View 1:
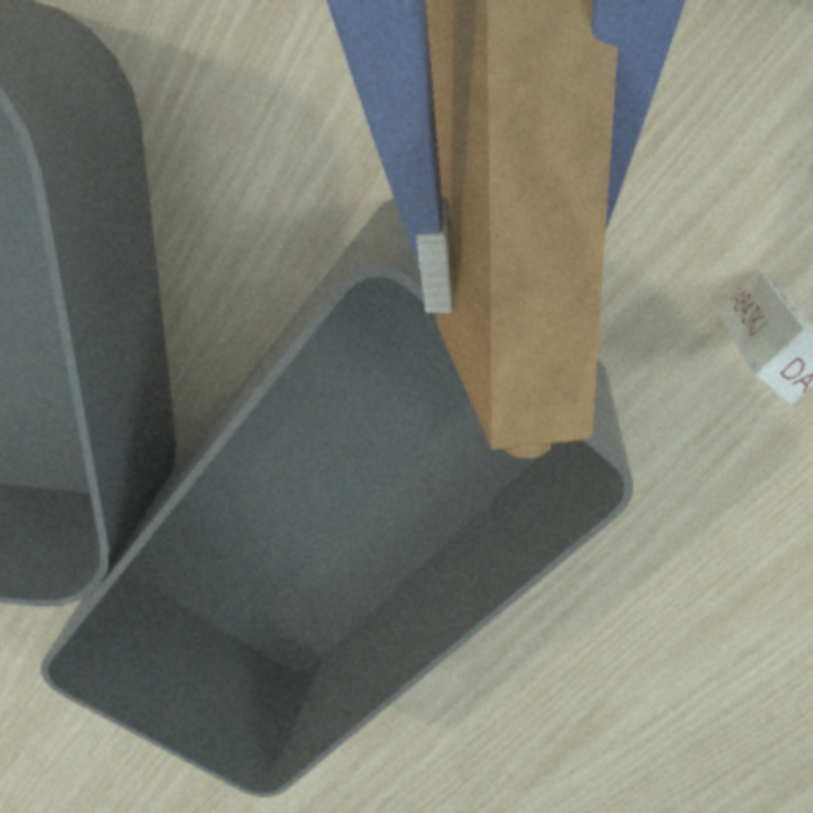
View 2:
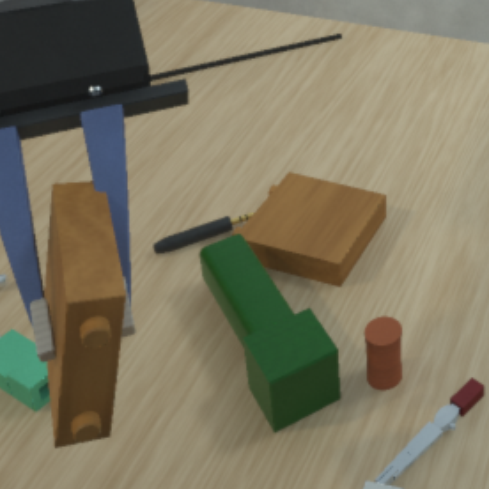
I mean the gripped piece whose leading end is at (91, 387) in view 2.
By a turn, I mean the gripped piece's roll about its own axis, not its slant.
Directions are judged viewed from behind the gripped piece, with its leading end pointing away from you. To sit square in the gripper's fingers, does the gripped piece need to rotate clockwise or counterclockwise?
clockwise
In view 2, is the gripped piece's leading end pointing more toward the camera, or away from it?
toward
